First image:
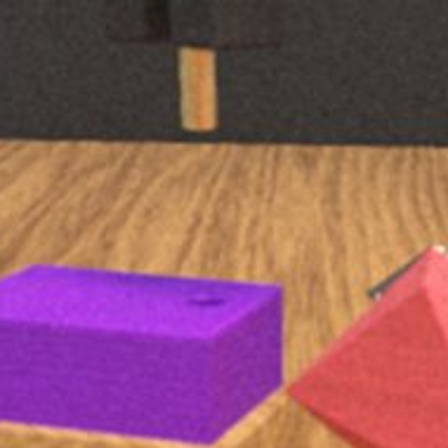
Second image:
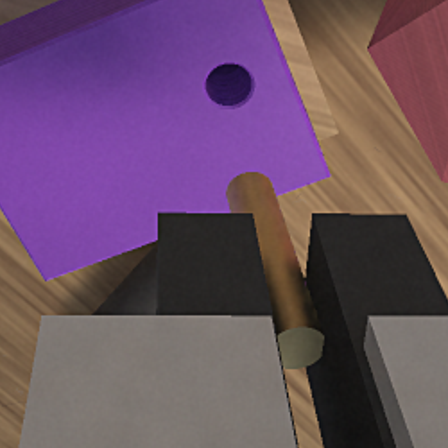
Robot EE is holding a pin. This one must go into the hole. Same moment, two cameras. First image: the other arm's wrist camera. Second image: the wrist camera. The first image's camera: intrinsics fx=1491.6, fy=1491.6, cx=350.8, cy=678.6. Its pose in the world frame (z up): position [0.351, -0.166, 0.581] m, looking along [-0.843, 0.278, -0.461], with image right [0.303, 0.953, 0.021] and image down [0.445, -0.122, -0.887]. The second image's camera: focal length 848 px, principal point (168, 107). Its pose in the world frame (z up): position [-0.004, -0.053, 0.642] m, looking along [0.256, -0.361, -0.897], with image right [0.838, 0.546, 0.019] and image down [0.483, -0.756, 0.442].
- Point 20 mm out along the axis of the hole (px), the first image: (201, 202)
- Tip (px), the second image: (249, 190)
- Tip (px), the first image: (199, 125)
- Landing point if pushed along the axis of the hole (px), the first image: (203, 301)
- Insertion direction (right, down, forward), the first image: [-0.02, 0.89, 0.46]
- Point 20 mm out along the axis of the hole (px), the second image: (239, 139)
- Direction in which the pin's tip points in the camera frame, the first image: [-0.03, 0.82, 0.57]
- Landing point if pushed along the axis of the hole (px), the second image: (228, 86)
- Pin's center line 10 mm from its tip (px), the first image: (197, 72)
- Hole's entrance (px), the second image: (228, 86)
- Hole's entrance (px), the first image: (204, 301)
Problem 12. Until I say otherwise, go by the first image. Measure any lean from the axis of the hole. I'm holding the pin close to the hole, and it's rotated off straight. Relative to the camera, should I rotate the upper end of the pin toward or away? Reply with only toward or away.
away
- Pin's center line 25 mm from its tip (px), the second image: (288, 321)
